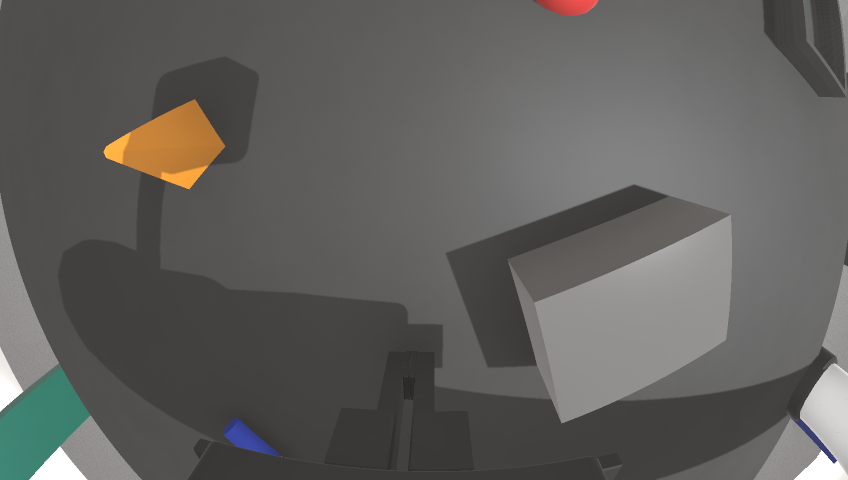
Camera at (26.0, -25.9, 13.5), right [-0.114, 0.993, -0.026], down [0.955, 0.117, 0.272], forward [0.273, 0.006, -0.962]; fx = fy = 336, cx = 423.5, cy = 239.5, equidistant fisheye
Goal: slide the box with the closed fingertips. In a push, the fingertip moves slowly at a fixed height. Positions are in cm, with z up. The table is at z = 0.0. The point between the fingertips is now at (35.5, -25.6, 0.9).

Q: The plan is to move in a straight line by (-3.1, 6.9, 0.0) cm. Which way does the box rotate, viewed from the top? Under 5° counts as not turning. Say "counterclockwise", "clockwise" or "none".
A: none

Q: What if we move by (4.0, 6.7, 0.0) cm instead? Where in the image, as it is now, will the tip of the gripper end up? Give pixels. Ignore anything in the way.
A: (526, 426)

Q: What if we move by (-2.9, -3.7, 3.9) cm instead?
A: (301, 345)

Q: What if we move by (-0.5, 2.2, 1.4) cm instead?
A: (464, 378)
